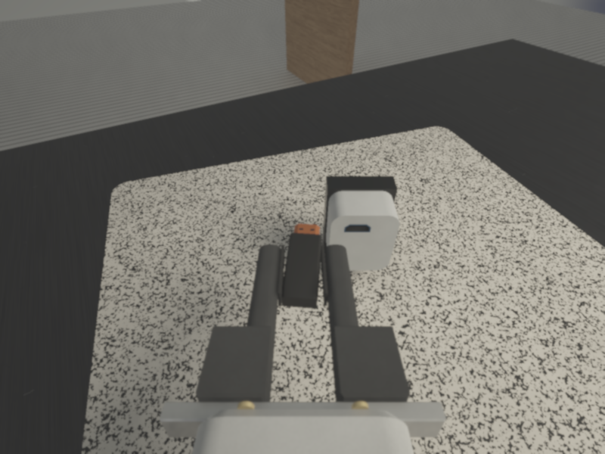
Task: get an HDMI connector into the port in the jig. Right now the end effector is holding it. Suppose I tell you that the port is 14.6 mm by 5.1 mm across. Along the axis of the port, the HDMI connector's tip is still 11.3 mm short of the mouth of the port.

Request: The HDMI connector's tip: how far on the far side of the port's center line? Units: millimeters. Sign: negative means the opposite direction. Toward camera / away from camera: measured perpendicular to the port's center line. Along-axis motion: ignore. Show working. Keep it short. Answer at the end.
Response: Tip at [307, 226], port at [357, 228]
Gap along the axis ≈ 11.3 mm
Pushed straight in, it lands at [307, 212]
Its miss has a component of 20.2 px toward the camera
Scale that way ≈ 1.21 px/mm
Offset = 20.2 / 1.21 = 16.7 mm
Answer: -16.7
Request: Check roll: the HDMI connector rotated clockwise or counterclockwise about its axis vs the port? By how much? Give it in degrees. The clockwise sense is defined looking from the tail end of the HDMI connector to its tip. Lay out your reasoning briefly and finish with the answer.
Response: Across its tip, its midline runs from [294, 225] to [319, 227]
Matched to the port, that would run from [294, 225] to [319, 227]
So it's rolled about 0°
Answer: 0°
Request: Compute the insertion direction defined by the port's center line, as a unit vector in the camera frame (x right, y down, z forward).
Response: [0.00, -0.70, 0.72]
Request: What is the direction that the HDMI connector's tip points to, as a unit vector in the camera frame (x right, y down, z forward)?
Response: [0.09, -0.73, 0.67]
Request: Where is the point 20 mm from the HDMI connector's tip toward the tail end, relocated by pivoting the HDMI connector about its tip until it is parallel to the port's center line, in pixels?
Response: [307, 253]
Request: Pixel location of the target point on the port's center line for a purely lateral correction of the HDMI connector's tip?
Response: [359, 242]
